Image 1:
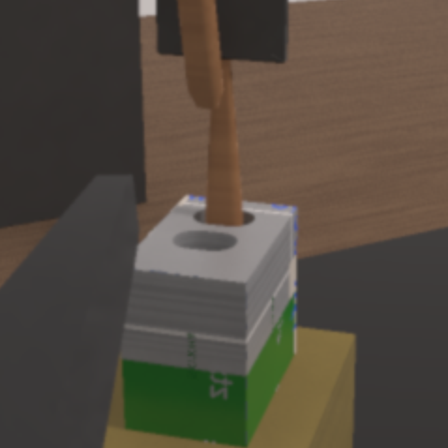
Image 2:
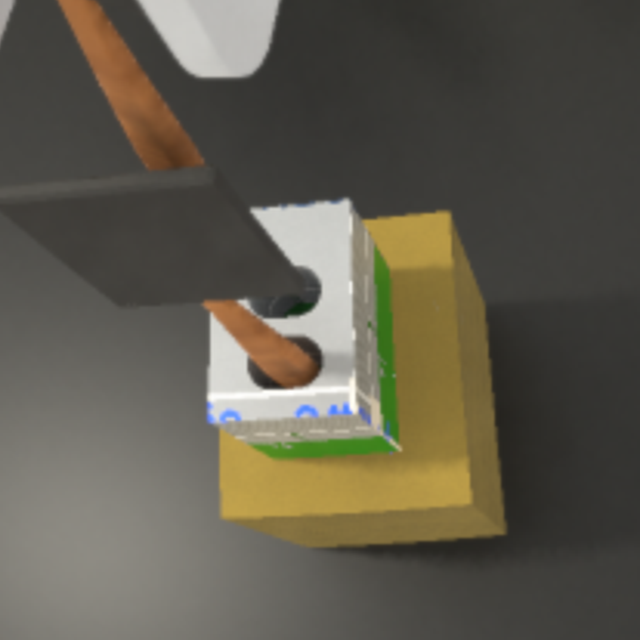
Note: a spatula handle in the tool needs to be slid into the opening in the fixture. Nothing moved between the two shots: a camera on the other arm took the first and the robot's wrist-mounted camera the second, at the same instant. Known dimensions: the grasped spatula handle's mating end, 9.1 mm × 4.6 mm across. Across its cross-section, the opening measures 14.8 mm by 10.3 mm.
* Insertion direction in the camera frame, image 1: [-0.01, 0.95, 0.30]
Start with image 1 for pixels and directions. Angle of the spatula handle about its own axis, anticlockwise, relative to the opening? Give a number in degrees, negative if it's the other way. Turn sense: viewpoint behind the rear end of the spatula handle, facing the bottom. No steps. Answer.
-24
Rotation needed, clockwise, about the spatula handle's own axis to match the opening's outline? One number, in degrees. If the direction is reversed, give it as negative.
-24
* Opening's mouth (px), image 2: (284, 292)
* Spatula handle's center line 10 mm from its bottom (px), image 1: (202, 62)
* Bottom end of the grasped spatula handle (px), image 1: (207, 106)
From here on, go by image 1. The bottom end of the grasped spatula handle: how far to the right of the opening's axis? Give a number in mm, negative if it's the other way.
1.0
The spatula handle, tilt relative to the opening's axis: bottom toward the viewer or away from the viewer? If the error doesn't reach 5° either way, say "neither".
neither
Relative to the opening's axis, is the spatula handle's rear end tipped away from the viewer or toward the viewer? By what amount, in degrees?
Away, 2°
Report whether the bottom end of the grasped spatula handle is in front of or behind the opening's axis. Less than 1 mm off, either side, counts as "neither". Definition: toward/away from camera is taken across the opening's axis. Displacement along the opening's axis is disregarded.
Behind
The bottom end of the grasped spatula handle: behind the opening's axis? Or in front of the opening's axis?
Behind
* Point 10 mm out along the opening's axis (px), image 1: (204, 198)
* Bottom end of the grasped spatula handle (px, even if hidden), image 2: (231, 251)
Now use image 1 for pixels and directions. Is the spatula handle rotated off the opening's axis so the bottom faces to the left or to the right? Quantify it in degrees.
Right, 5°
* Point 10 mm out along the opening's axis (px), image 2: (268, 274)
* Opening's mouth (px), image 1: (204, 240)
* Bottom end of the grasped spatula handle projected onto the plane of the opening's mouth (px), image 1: (209, 234)
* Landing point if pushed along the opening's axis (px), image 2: (284, 309)
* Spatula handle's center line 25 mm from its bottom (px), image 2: (188, 186)
